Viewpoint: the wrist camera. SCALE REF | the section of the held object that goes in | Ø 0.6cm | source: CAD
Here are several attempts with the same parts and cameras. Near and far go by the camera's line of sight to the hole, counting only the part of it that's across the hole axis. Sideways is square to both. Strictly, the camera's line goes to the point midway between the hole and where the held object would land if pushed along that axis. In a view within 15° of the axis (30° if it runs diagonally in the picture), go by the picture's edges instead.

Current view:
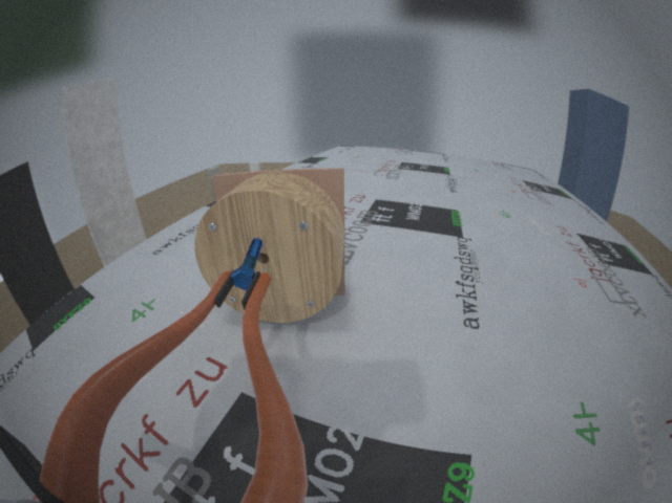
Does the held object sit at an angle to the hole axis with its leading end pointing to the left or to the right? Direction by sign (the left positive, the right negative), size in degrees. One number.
+7
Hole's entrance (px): (263, 258)
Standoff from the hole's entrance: 3.0 mm

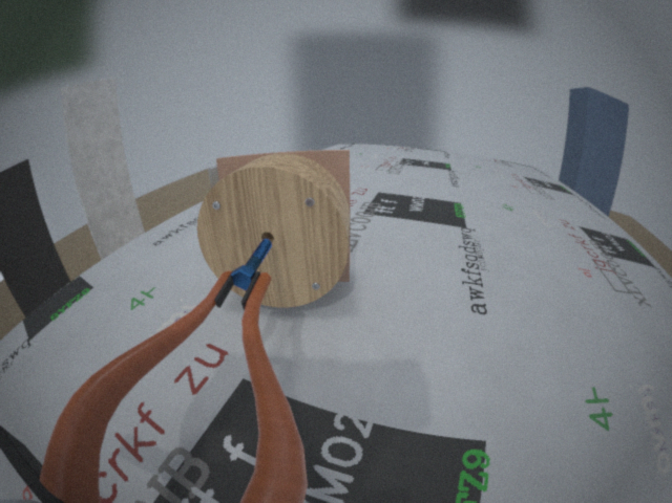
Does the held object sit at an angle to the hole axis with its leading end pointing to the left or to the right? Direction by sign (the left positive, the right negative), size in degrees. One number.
-2
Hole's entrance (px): (267, 237)
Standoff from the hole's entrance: 5.5 mm

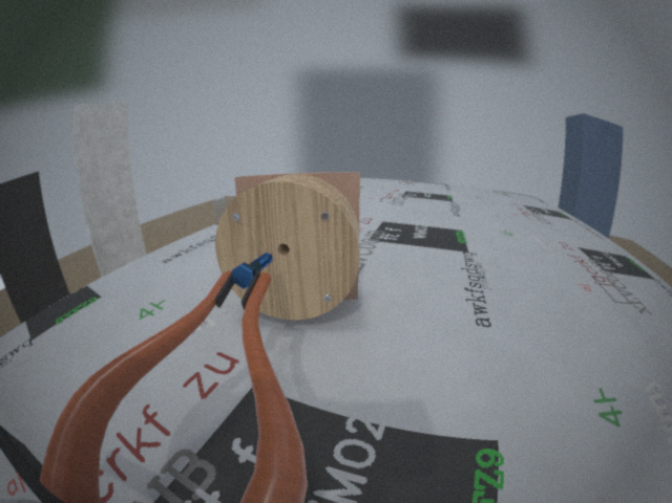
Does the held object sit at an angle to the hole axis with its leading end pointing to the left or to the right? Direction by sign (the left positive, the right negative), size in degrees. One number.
-1
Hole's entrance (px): (283, 249)
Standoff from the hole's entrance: 12.7 mm
